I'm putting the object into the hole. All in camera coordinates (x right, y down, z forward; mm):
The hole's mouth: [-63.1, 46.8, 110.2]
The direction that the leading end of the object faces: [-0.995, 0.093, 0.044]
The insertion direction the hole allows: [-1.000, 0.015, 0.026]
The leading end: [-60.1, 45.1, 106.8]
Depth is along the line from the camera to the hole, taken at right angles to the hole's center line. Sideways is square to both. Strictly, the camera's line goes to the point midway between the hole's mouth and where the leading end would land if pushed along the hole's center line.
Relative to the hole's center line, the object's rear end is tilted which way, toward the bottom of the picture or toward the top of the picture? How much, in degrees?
up, 4°

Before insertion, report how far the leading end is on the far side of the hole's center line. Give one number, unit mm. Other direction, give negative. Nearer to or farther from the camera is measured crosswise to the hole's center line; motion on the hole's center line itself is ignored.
-4

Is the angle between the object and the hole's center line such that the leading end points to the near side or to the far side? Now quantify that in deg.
far side, 3°
